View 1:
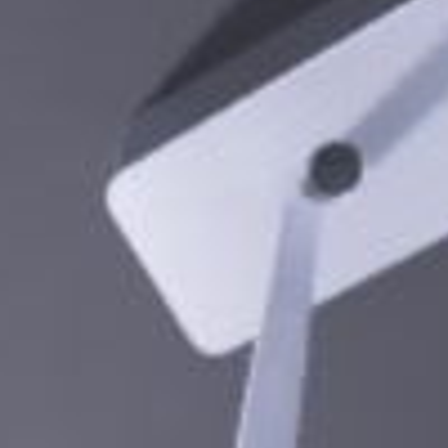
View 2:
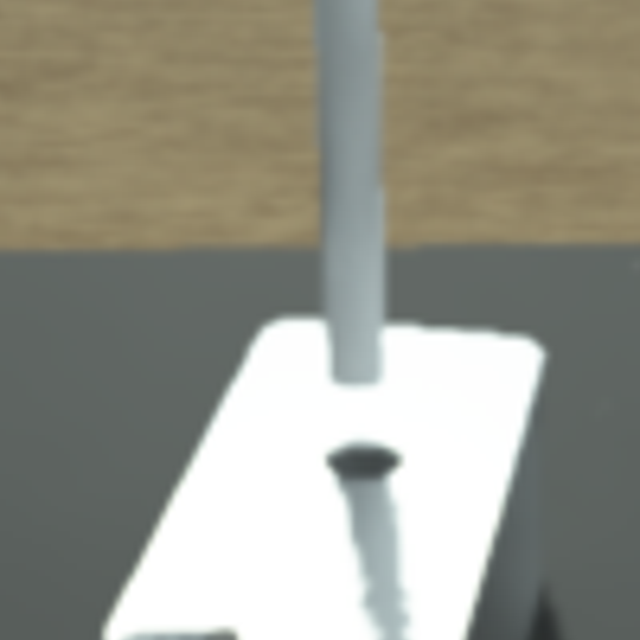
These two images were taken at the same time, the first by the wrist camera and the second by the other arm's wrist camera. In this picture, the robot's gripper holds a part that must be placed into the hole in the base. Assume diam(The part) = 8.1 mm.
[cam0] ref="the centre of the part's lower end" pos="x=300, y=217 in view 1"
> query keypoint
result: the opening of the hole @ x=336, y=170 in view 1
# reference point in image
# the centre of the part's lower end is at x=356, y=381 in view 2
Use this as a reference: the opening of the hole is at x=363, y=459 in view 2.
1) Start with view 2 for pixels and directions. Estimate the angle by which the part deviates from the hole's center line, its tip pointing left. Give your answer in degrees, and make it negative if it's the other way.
1

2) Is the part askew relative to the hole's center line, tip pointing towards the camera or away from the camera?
Towards

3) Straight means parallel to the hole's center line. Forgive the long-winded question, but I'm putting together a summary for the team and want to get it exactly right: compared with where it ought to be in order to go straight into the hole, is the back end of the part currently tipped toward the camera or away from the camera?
Away

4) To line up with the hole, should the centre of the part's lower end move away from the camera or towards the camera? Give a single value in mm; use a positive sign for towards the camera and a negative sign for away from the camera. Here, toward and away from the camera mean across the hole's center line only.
10

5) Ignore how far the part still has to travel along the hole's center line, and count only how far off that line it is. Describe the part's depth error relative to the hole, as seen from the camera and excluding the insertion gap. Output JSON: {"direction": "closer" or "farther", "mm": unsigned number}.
{"direction": "farther", "mm": 10}
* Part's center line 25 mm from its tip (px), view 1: x=292, y=273
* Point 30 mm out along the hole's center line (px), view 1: x=346, y=223
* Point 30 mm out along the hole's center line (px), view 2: x=355, y=253
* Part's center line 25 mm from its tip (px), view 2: x=351, y=203
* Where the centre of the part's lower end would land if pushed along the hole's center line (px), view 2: x=358, y=426
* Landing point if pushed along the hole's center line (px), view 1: x=299, y=206

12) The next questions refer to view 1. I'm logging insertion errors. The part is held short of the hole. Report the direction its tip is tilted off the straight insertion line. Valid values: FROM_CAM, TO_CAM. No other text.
TO_CAM
